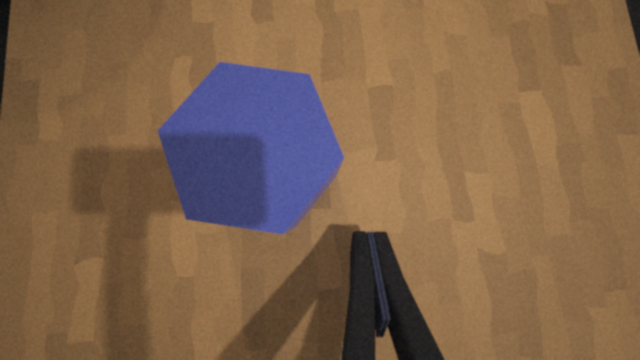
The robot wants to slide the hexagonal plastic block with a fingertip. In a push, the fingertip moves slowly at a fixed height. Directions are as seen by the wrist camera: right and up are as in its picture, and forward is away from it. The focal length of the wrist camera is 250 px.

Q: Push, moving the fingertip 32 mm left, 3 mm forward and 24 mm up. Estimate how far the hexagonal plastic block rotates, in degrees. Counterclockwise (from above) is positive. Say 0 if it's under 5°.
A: 0
